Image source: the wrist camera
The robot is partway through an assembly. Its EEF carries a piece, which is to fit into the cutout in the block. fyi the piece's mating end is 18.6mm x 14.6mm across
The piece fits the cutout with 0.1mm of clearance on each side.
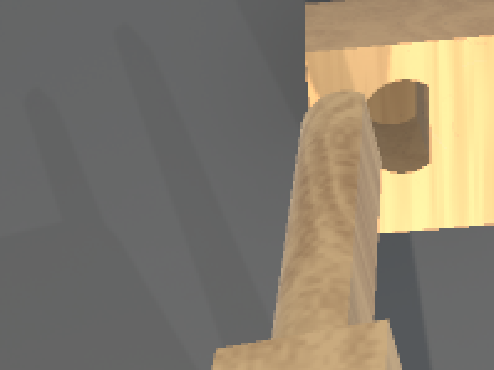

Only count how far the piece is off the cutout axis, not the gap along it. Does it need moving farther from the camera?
Yes.
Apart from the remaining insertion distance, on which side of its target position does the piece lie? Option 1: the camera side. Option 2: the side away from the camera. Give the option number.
1
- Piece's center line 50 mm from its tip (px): (333, 291)
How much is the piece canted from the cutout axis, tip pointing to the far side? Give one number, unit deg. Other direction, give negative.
-14
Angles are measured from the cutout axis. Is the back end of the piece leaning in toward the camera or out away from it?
away
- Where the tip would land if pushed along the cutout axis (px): (346, 121)
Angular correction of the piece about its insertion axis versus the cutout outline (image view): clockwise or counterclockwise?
clockwise
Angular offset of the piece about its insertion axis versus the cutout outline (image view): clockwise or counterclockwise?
counterclockwise
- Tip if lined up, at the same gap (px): (406, 139)
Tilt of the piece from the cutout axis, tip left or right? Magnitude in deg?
Right, 7°
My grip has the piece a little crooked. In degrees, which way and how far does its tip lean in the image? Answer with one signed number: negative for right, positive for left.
-7°
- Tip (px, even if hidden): (347, 132)
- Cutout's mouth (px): (403, 127)
